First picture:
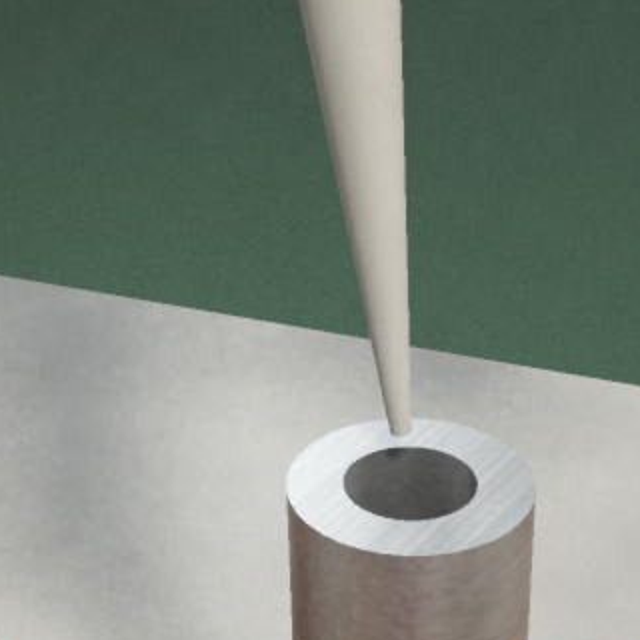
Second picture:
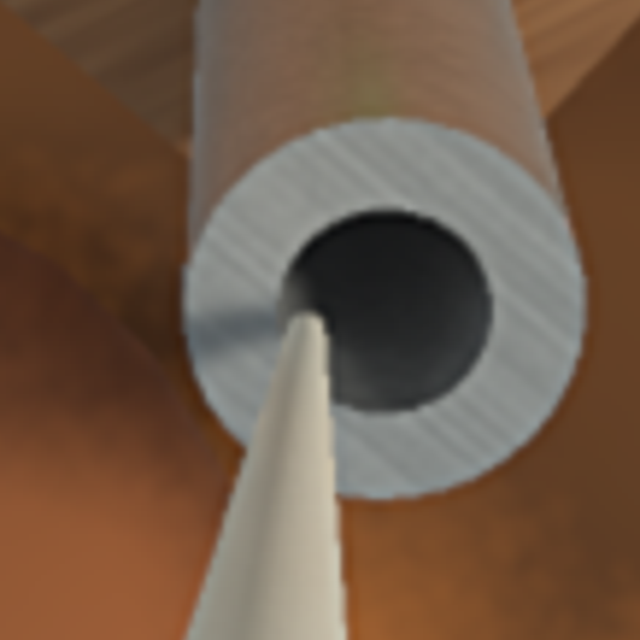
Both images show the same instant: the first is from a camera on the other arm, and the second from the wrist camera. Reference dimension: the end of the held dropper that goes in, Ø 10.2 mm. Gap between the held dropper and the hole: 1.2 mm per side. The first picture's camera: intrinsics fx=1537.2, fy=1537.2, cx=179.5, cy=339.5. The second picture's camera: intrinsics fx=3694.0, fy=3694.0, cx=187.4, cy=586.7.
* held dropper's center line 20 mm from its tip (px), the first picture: [378, 237]
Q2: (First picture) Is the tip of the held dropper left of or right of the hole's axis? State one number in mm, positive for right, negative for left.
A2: -0.8
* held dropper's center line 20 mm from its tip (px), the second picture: [286, 489]
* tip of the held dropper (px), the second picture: [306, 329]
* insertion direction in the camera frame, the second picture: [0.01, -0.39, 0.92]
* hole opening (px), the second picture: [384, 312]
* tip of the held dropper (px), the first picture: [400, 431]
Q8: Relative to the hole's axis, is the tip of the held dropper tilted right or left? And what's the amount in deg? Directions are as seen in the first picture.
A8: 6 degrees right
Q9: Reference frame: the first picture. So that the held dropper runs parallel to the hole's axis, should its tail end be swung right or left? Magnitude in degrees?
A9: 6 degrees right
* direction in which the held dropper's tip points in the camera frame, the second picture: [0.08, -0.48, 0.87]
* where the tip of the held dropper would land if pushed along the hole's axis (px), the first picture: [400, 456]
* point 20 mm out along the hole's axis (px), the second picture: [398, 436]
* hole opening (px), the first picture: [409, 482]
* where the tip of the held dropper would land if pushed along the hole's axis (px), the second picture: [305, 313]
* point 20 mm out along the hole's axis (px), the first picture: [410, 291]
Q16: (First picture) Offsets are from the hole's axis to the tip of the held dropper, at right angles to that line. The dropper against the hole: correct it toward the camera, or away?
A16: toward the camera
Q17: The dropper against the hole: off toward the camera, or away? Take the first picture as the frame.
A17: away
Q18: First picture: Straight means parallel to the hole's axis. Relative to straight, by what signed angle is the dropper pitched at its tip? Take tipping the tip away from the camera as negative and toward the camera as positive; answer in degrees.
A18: +3°
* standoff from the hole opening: 2.8 mm
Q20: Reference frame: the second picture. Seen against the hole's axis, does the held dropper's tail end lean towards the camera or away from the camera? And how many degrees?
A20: 5 degrees away
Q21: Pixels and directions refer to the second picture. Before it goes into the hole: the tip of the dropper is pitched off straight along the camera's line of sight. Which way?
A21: Toward the lens
